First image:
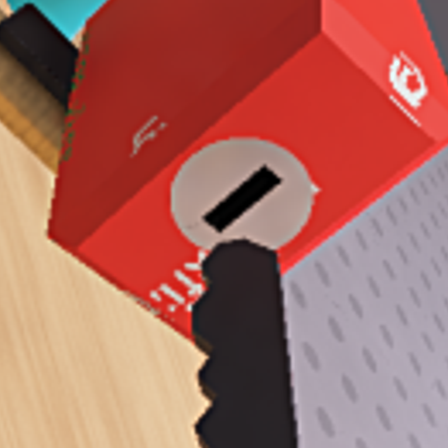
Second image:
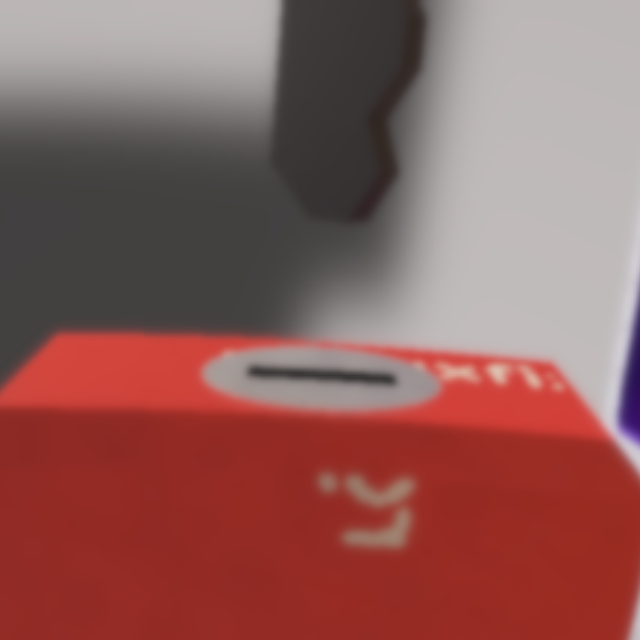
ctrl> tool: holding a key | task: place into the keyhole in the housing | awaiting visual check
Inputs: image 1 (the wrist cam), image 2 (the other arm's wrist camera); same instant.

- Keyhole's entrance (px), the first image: (241,199)
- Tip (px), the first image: (233,249)
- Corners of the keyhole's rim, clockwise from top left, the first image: (200,218), (264,164), (283,180), (219,233)
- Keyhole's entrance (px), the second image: (321,375)
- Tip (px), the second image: (338,219)
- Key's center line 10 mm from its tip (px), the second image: (352,47)
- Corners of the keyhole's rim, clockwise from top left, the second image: (248,366), (394,374), (397,386), (245,377)
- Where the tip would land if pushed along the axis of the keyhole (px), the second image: (326,381)
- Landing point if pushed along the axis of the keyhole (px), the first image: (230,193)
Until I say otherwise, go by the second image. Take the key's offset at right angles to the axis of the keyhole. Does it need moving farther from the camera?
Yes.
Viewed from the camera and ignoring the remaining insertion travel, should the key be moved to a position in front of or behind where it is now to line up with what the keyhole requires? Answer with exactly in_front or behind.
behind
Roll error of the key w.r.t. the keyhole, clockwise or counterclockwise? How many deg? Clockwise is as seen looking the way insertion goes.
Clockwise, 35°
